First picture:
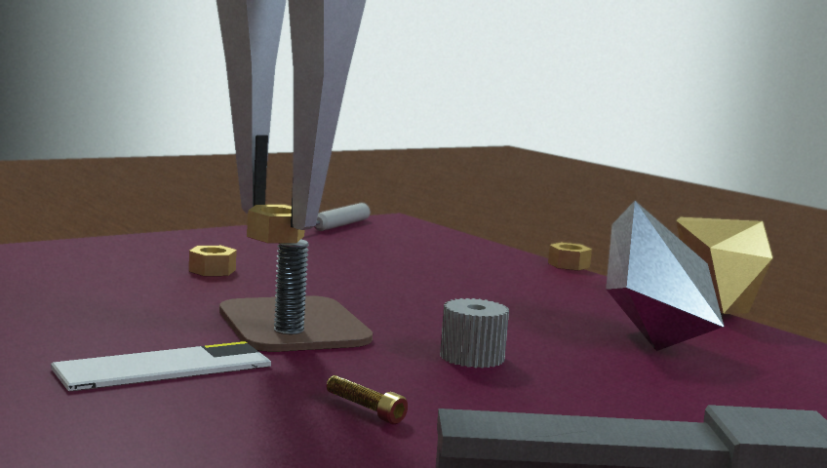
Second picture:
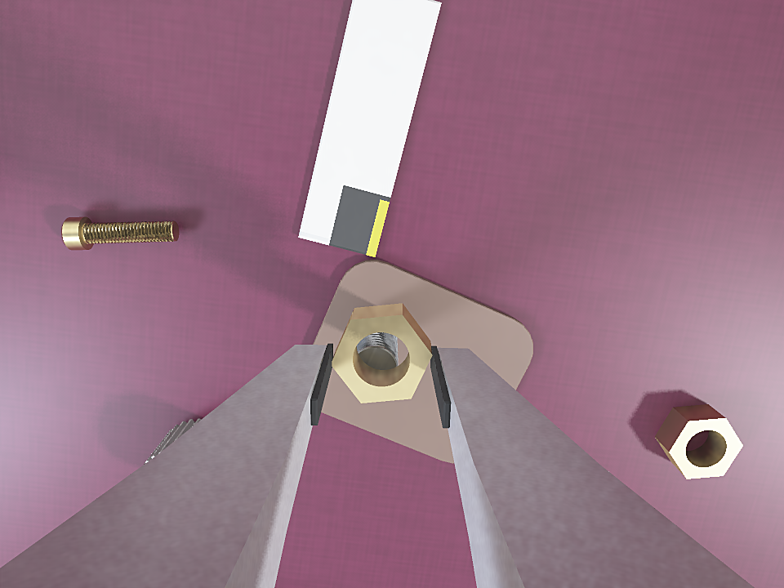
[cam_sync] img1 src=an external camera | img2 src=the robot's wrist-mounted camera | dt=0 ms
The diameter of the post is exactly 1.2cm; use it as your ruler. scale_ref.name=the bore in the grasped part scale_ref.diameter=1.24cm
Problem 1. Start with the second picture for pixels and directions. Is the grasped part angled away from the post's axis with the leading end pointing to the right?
Yes
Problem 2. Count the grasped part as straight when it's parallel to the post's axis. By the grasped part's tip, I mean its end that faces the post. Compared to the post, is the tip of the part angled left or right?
Right.
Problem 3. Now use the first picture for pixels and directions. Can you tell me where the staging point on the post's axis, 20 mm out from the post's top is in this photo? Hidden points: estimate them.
[295, 189]
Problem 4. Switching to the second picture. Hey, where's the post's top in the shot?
[374, 369]
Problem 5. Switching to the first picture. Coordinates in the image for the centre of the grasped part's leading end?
[275, 237]
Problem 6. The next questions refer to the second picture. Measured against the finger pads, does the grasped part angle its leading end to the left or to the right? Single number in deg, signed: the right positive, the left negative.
+2
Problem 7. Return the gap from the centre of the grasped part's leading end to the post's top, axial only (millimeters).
2
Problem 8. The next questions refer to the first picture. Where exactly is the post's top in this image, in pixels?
[293, 241]
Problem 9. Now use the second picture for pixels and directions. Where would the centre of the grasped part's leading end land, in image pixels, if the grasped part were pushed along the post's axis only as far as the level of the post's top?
[383, 342]
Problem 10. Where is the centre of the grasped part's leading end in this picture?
[383, 344]
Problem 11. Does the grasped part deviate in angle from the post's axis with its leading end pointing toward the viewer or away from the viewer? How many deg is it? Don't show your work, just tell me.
0°
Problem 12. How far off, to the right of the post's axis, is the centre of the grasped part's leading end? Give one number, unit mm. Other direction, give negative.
+2
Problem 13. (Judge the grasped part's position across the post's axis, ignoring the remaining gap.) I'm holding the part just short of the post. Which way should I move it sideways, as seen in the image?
Left.
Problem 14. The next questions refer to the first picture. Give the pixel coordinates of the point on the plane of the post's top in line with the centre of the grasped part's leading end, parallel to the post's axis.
[275, 242]
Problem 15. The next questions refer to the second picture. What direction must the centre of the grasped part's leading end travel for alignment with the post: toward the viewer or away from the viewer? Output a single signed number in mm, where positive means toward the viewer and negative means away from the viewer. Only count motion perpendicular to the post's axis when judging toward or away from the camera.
-7
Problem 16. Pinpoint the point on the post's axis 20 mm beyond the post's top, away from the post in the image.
[372, 404]
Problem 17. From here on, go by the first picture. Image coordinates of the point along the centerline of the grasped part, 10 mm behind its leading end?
[277, 210]
